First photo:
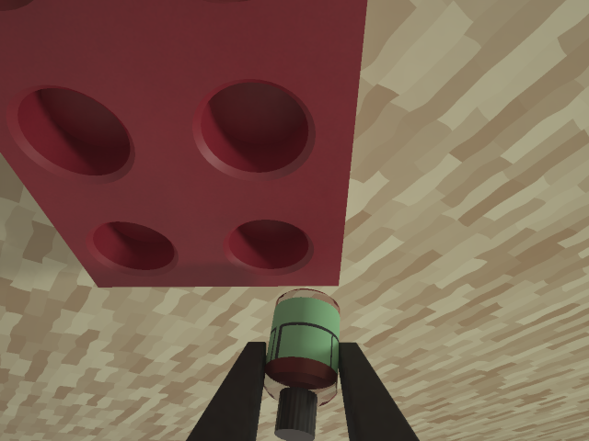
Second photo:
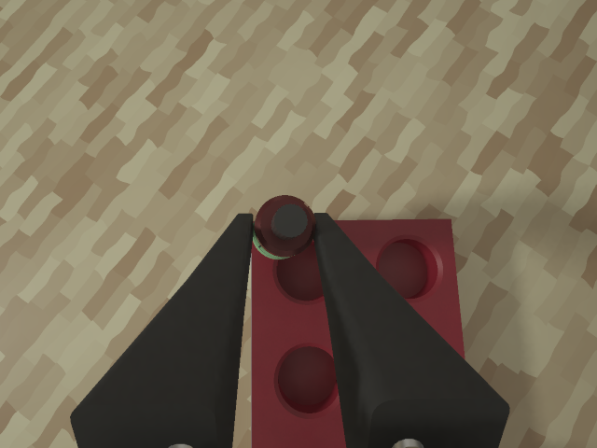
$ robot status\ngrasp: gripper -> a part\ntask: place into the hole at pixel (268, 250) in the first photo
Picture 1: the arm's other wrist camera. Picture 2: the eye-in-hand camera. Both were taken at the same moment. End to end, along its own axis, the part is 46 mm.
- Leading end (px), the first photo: [308, 304]
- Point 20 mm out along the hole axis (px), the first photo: [265, 296]
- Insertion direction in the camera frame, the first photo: [0.02, -0.73, 0.68]
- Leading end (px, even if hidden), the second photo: [277, 233]
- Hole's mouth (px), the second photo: [306, 270]
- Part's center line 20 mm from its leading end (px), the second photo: [282, 228]
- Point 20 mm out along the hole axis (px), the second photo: [310, 267]
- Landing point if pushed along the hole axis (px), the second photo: [277, 238]
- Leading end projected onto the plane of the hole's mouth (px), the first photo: [307, 274]
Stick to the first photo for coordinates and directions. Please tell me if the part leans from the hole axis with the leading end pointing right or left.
Right
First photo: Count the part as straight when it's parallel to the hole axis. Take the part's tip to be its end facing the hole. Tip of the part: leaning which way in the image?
Right
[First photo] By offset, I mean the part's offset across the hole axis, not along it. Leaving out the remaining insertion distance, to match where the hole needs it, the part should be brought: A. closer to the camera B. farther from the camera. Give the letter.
A
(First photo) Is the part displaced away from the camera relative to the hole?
Yes
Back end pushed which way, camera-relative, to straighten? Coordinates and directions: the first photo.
Away from the camera.
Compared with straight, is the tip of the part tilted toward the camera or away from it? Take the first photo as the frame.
The tip is tilted 3° away from the camera.
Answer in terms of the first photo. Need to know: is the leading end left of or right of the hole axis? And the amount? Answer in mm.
Right, 15.3 mm
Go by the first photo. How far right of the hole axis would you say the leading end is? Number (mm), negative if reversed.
+15.3
